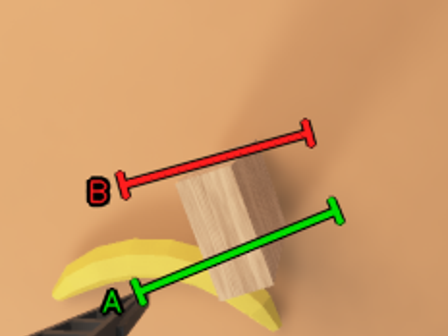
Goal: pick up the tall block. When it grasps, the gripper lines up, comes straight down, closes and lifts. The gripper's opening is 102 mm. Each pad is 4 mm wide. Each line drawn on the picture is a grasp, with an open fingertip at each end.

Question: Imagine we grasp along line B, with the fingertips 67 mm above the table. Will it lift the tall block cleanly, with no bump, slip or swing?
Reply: Yes.
